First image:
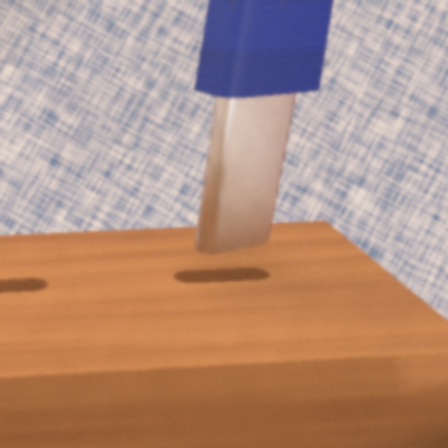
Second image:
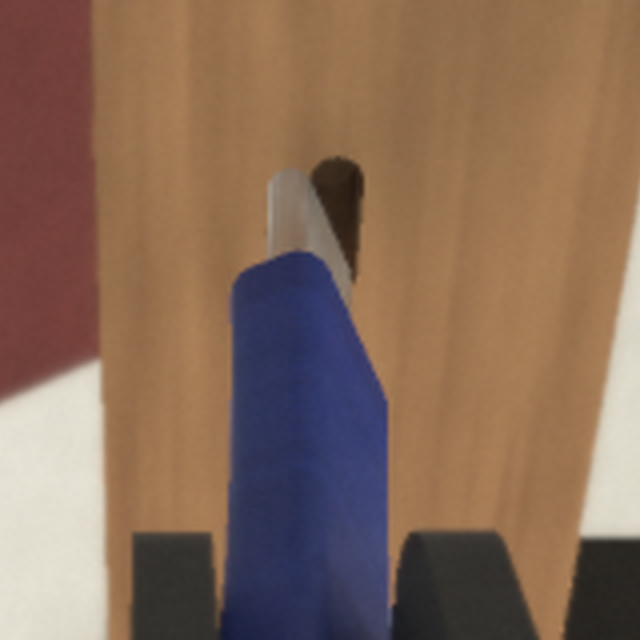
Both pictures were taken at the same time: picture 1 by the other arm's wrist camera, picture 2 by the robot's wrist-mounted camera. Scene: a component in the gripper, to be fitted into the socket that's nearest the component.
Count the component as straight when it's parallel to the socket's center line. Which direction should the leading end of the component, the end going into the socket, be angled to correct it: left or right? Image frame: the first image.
right

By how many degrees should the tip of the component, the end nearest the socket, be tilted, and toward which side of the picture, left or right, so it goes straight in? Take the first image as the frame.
2.6° to the right

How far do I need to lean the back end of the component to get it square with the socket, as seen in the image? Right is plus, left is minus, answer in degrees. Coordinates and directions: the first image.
-2.6°

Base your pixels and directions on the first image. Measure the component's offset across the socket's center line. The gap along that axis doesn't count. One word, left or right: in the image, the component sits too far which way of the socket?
right

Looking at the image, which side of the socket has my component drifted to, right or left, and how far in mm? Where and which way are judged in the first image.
Right, 0.8 mm

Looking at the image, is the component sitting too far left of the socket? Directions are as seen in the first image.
No

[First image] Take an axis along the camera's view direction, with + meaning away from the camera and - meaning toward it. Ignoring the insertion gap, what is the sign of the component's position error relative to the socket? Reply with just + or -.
+

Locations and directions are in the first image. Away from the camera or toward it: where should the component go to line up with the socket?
Toward it

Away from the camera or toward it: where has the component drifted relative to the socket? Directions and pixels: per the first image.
Away from it

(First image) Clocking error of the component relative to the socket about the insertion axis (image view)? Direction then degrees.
CCW 24.8 deg

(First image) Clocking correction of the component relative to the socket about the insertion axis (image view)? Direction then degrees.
CW 24.8 deg
